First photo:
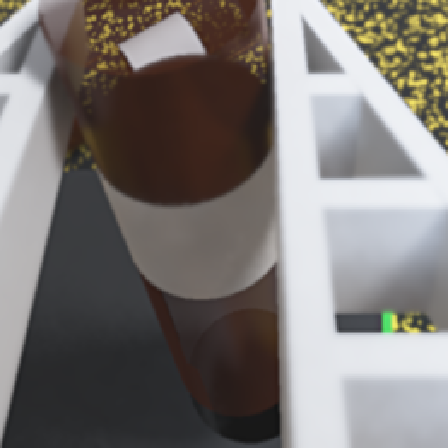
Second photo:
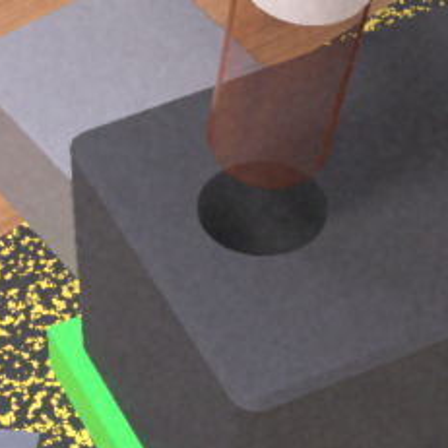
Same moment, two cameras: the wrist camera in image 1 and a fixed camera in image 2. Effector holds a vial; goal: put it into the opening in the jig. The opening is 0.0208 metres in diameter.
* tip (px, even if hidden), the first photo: (240, 352)
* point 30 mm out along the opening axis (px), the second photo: (270, 63)

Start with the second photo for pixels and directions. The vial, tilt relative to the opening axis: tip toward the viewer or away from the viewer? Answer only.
away

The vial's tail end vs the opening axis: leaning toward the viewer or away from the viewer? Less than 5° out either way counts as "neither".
toward
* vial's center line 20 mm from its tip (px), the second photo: (287, 56)
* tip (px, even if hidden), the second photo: (267, 141)
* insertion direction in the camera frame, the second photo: [0.05, 0.59, 0.81]
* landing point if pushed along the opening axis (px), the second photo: (263, 208)
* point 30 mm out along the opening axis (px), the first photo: (229, 330)
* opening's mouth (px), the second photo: (262, 207)

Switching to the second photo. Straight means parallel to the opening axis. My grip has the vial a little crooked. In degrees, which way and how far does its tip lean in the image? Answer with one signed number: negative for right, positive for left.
6°
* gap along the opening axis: 15 mm
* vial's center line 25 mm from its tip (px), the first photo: (221, 274)
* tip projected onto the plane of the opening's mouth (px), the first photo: (250, 371)
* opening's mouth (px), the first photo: (250, 373)
